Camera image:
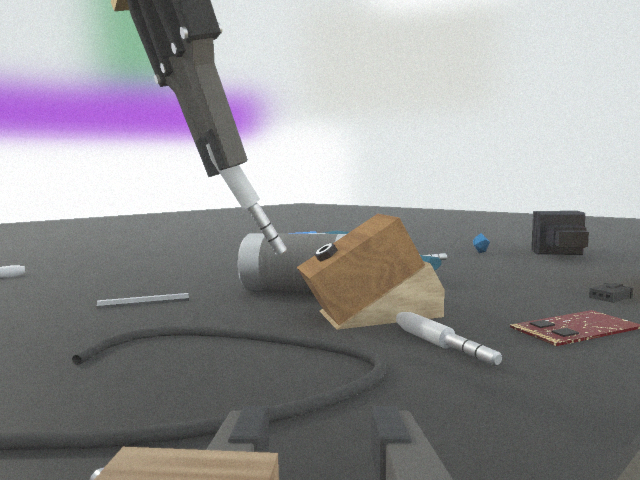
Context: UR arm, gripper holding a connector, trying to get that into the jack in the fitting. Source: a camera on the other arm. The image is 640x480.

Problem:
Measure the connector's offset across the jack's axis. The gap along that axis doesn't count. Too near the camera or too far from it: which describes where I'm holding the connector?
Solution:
Too near the camera.
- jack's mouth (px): (323,248)
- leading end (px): (282,253)
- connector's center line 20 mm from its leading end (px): (262,220)
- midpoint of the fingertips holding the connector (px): (227,169)
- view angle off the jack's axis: 74 degrees
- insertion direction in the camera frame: [0.50, 0.83, 0.25]
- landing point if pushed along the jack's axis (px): (298,277)
